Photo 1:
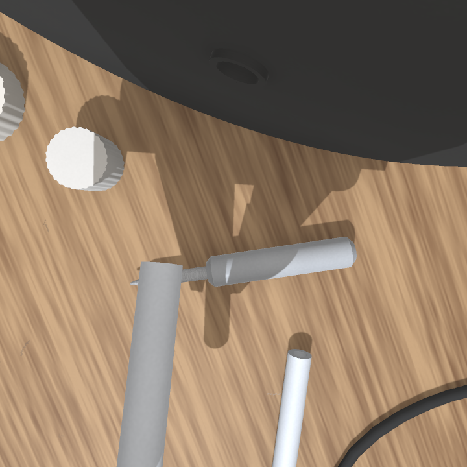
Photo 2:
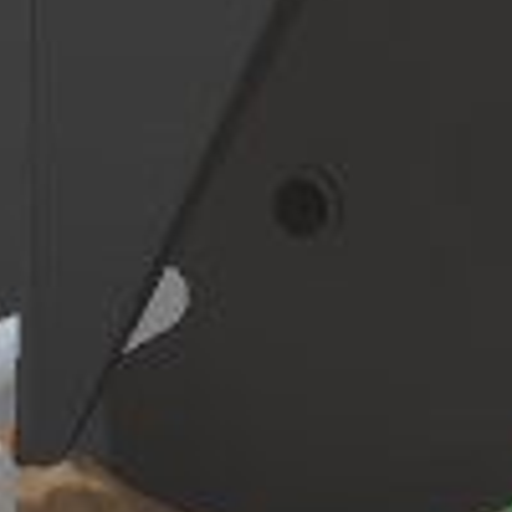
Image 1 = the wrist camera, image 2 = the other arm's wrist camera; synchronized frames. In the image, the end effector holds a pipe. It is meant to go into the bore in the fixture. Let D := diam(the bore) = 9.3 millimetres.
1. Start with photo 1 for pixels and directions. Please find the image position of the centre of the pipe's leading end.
(162, 264)
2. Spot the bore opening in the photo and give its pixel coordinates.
(237, 73)
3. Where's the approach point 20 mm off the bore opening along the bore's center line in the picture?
(204, 166)
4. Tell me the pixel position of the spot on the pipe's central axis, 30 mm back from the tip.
(145, 412)
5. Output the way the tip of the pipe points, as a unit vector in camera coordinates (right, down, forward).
[0.08, -0.98, 0.16]
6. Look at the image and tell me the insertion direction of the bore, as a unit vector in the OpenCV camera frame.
[0.34, -0.94, -0.08]
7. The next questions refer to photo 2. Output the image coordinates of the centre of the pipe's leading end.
(154, 295)
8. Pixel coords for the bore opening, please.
(300, 208)
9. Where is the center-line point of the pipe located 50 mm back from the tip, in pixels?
(51, 347)
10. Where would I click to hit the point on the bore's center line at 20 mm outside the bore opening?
(242, 244)
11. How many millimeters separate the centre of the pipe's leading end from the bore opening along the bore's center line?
42 mm
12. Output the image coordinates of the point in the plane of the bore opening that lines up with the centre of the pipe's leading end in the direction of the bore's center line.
(288, 211)
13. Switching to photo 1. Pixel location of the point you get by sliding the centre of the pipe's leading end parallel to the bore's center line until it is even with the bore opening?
(228, 71)
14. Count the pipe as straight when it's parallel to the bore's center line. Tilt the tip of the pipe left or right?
Right
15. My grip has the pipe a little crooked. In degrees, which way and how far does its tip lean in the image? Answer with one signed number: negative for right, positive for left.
13°
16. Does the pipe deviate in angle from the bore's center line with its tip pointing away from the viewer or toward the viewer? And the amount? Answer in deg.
away, 16°
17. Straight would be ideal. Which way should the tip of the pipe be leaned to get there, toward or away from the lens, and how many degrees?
Toward the lens, 16°
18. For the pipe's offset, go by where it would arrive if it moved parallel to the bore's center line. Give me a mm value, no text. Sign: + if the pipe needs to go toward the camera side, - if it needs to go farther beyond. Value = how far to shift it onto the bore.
1
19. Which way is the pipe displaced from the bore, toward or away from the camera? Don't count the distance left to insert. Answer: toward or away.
away
